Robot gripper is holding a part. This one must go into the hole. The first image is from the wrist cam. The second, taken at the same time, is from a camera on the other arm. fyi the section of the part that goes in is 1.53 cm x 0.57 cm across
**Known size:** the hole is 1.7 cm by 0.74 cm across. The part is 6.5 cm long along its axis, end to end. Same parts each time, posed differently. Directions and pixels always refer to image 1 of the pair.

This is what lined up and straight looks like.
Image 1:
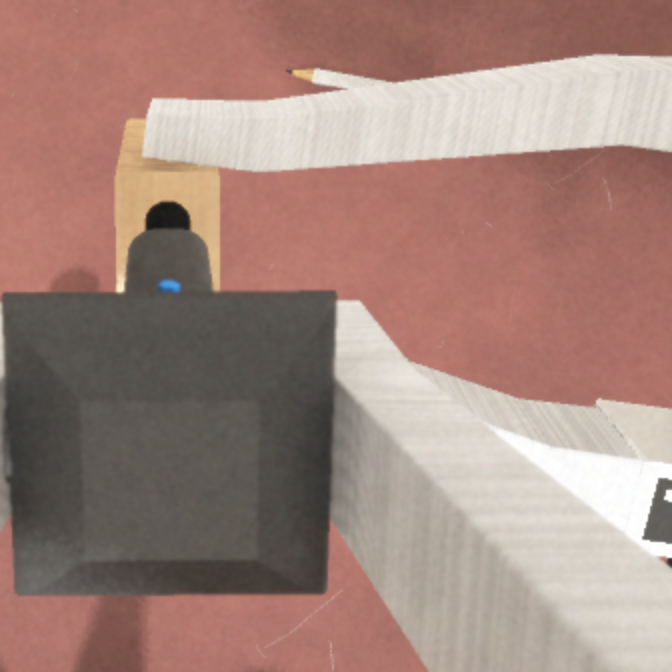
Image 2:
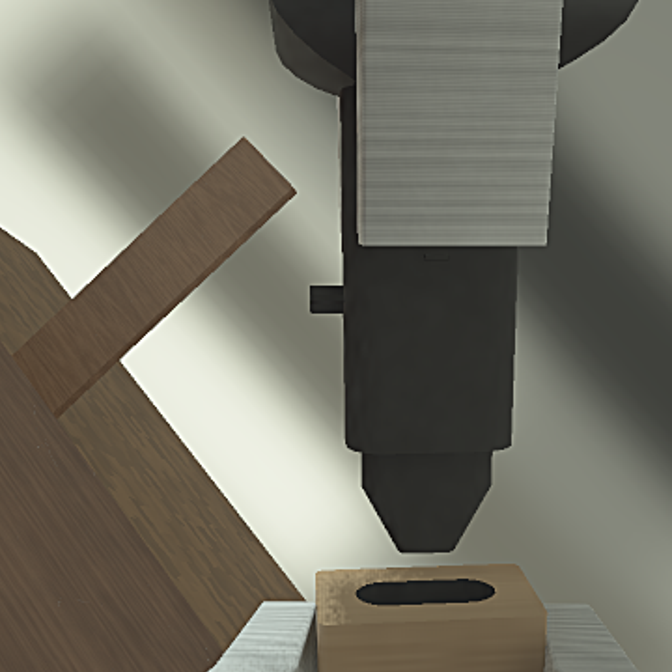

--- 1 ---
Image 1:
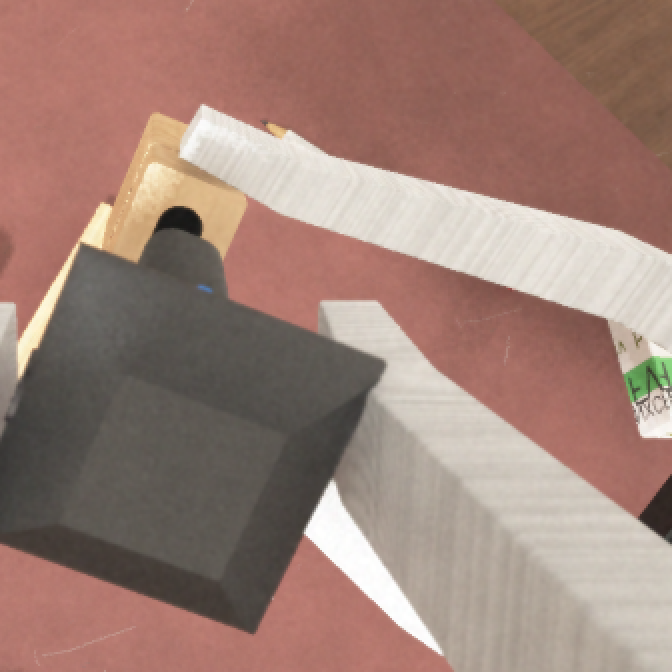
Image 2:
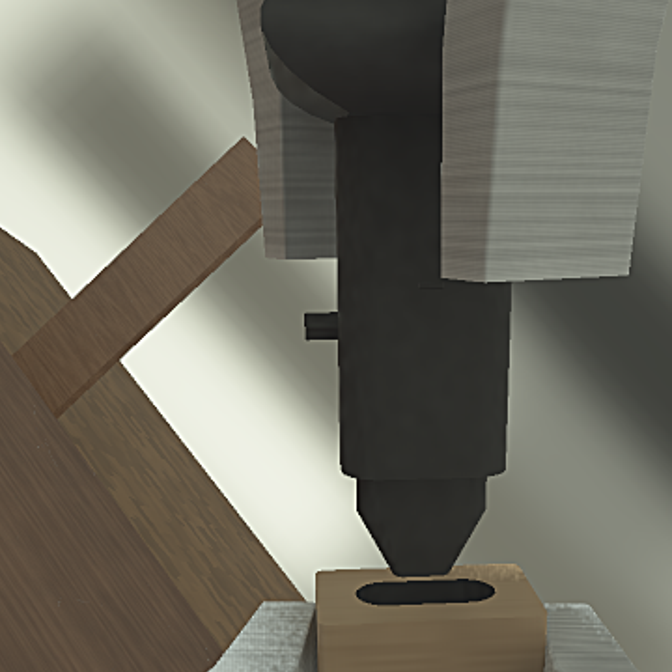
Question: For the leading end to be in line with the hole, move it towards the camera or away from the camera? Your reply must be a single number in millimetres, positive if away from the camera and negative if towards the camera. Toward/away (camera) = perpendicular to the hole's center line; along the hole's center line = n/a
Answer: -1
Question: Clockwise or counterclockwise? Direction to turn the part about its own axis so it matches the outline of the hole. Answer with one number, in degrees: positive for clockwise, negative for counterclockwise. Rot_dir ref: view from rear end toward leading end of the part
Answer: 0
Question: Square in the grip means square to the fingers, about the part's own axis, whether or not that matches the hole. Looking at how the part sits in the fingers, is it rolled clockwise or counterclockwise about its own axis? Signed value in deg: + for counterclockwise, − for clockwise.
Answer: -23
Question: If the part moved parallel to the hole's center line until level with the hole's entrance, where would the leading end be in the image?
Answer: (167, 258)
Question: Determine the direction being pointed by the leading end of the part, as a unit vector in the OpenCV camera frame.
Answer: [0.00, -0.22, 0.97]
